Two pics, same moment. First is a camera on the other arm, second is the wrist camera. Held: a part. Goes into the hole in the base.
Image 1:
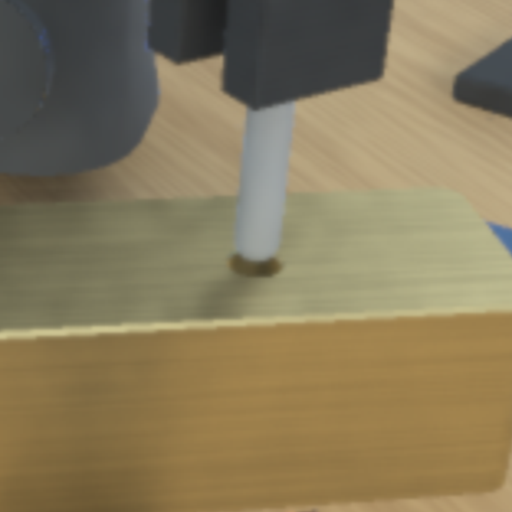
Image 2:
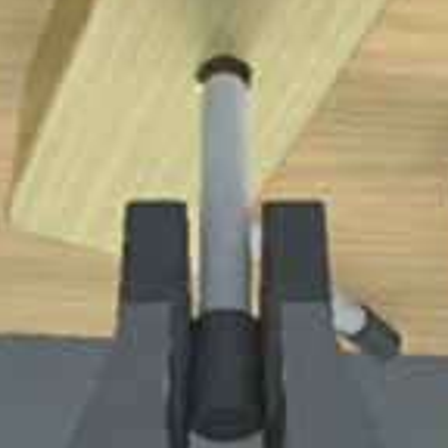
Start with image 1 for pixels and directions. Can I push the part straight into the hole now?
Yes. It's lined up and straight, so slide it straight in.
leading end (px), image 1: (255, 258)
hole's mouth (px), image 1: (254, 262)
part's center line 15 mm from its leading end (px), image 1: (265, 157)
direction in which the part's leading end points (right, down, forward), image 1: [-0.04, 0.88, 0.48]
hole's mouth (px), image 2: (224, 77)
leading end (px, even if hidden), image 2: (224, 81)
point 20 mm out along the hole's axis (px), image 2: (224, 188)
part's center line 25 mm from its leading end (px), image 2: (225, 223)
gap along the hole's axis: 0.0007 m
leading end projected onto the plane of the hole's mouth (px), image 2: (224, 77)
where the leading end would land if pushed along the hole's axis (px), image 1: (254, 262)
